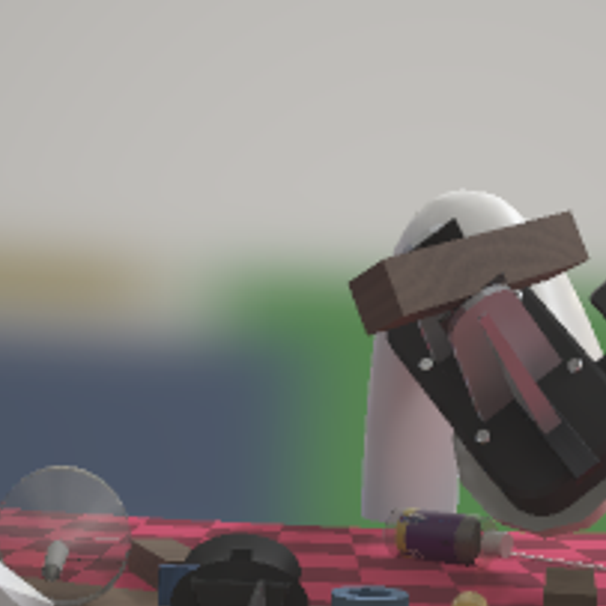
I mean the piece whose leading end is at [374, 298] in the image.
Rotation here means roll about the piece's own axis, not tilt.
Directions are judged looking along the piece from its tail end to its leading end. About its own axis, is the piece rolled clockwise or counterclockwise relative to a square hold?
counterclockwise
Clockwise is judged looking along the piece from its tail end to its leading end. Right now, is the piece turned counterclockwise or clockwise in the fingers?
counterclockwise
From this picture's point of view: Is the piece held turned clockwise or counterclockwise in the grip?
clockwise
